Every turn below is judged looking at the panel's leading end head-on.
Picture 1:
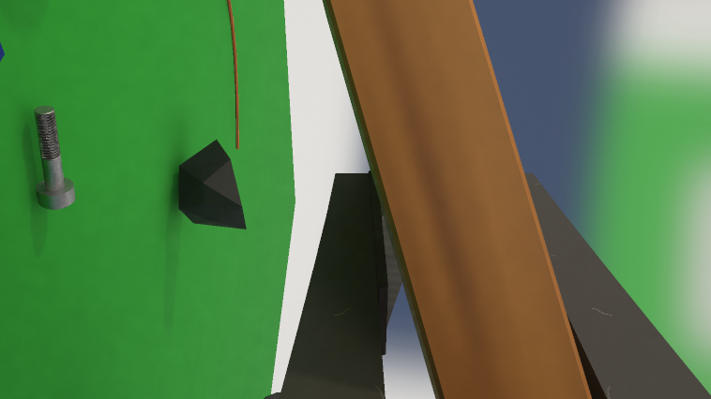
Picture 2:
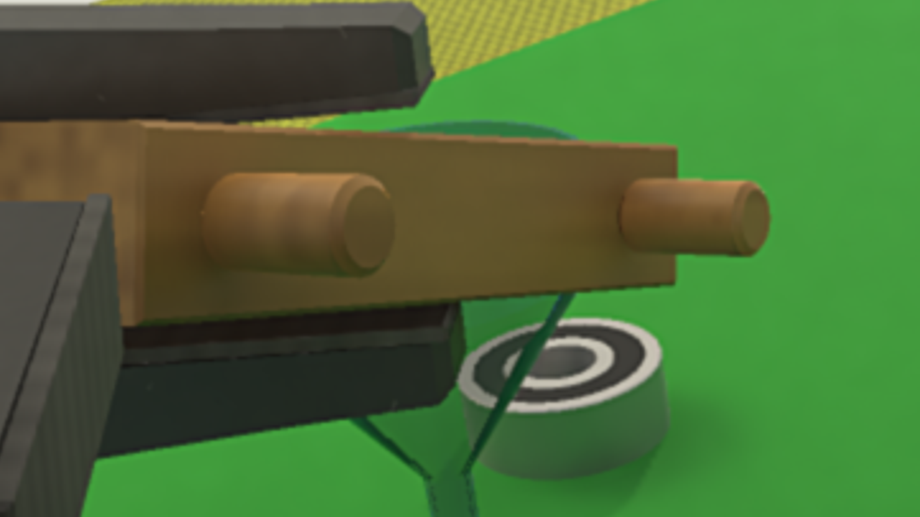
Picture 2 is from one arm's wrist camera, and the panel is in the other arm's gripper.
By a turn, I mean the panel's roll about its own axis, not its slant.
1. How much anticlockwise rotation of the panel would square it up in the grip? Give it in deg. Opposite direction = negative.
16
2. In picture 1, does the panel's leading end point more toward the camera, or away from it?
Away
